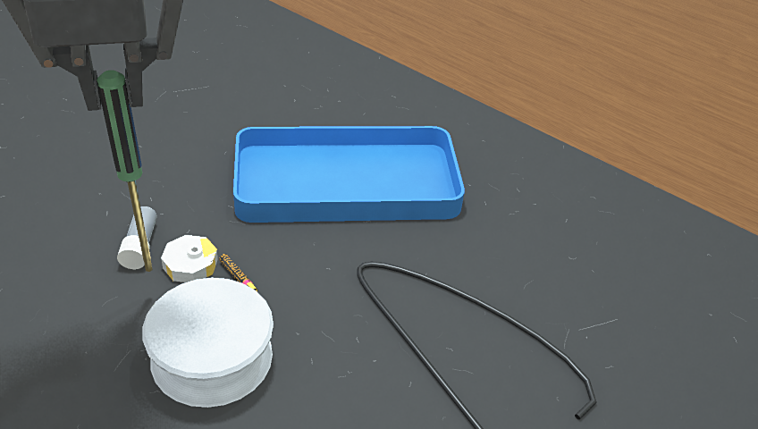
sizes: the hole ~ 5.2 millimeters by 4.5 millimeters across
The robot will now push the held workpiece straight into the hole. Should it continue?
No. Twist the held workpiece 3 deg anticlockwise, as seen from its top. Move the held workpiece 32 mm to the right and 23 mm further from the camera. Then push it straight in.
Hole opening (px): [194, 249]
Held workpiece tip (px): [149, 269]
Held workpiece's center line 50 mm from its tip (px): [138, 216]
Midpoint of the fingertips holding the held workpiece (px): [115, 102]
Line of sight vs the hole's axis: 45 deg
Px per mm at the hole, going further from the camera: 1.0
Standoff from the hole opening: 10 mm
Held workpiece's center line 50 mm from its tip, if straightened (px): [139, 215]
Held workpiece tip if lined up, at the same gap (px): [193, 239]
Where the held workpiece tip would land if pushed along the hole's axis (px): [150, 279]
